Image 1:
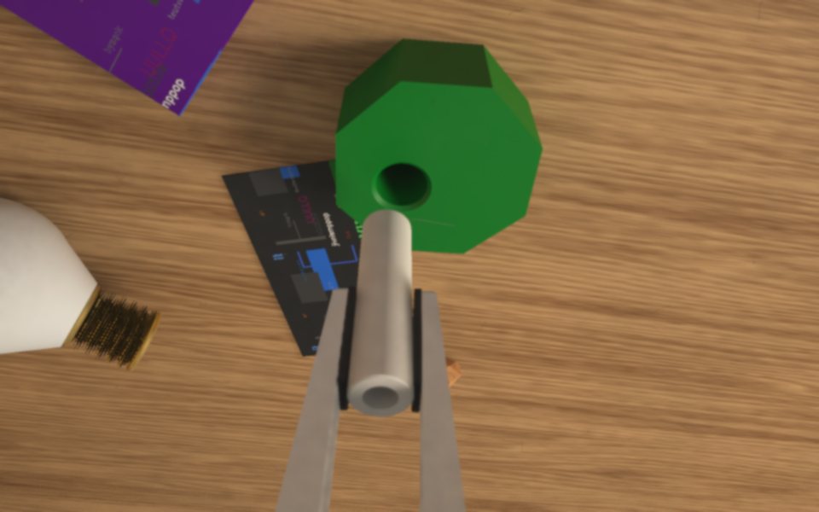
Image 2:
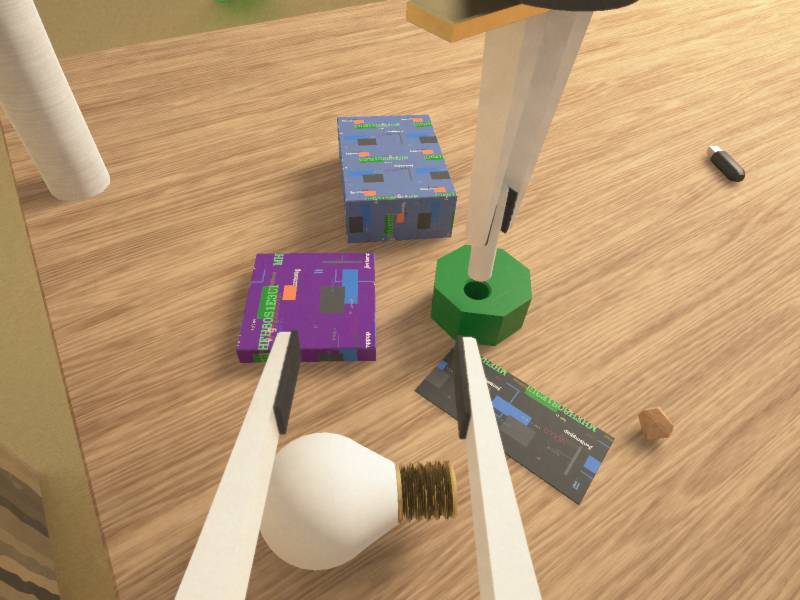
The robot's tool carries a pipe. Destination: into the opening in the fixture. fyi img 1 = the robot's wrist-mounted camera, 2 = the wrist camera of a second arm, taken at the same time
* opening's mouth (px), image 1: (401, 187)
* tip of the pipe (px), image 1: (386, 229)
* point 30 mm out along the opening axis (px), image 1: (399, 252)
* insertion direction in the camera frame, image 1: [0.00, -0.66, 0.75]
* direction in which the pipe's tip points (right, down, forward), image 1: [-0.01, -0.62, 0.79]
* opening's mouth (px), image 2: (476, 289)
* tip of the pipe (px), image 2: (479, 273)
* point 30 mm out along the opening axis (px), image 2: (484, 253)
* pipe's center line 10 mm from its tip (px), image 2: (481, 260)
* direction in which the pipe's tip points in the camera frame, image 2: [-0.02, 0.70, 0.71]
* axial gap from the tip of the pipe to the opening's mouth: 17.9 mm
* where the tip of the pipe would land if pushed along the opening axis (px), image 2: (474, 293)
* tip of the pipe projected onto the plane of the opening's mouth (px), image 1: (388, 192)

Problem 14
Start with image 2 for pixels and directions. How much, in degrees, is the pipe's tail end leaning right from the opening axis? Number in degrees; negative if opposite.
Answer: -2

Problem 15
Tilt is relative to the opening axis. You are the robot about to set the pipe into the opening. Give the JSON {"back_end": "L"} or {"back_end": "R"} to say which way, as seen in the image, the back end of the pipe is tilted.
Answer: {"back_end": "L"}

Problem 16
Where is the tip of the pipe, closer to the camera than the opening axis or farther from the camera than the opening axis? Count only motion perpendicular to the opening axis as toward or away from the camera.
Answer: closer

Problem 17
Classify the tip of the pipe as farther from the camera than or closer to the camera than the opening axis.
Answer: closer

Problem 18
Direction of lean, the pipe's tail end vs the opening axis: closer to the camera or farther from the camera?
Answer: farther

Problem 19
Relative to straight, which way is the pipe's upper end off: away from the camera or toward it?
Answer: Its upper end is off away from the camera.
